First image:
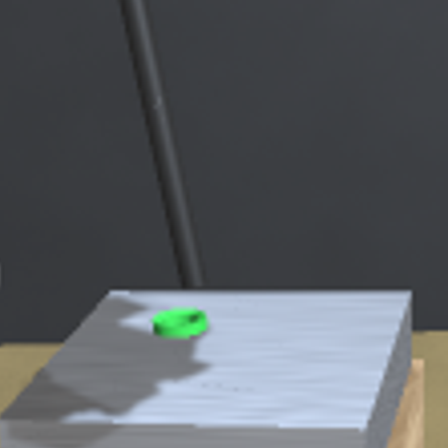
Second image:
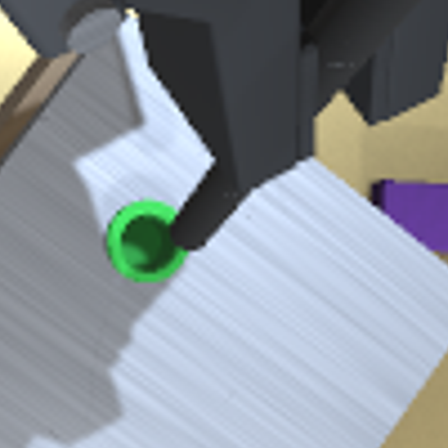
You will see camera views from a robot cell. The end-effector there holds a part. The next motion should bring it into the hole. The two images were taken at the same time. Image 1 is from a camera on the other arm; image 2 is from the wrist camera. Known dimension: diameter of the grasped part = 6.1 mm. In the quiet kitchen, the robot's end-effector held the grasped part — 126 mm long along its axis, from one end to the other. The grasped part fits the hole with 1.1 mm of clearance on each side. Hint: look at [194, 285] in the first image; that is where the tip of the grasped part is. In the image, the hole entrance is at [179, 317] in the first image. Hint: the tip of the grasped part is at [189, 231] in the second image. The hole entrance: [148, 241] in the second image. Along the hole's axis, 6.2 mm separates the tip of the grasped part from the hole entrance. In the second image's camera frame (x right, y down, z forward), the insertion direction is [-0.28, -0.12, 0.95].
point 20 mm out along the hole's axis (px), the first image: [172, 230]
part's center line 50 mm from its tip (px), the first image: [145, 57]
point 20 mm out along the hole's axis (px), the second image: [176, 241]
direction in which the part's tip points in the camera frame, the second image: [-0.20, 0.05, 0.98]
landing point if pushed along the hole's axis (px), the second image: [180, 231]
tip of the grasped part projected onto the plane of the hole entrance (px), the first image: [196, 311]

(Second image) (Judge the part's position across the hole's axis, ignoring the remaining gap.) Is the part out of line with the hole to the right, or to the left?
right

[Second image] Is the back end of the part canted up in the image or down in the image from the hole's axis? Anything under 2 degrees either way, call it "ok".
up

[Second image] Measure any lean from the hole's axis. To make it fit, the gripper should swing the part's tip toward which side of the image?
Left

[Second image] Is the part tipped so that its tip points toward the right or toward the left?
Its tip points toward the right.
